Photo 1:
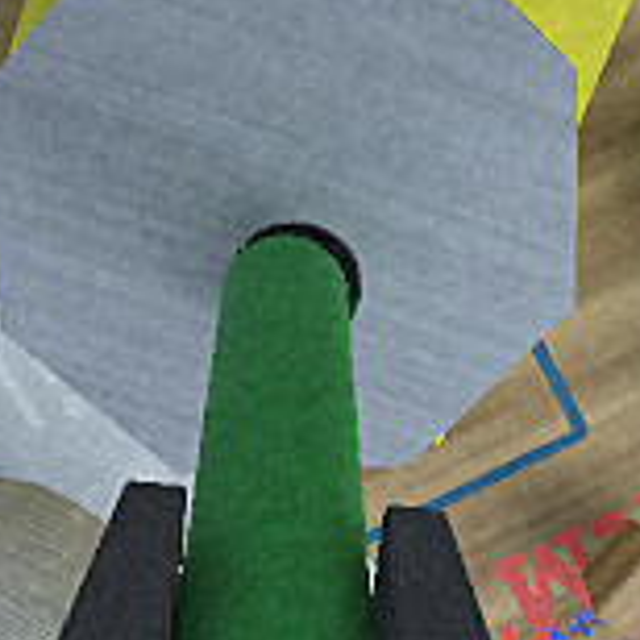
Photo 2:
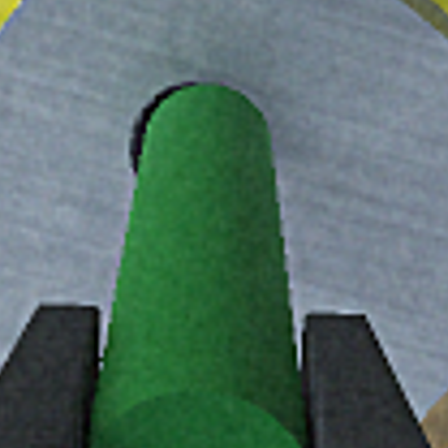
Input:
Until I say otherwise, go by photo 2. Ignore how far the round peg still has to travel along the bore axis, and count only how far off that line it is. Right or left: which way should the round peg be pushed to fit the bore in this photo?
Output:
It should be pushed to the left.
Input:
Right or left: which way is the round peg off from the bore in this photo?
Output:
It's off to the right.
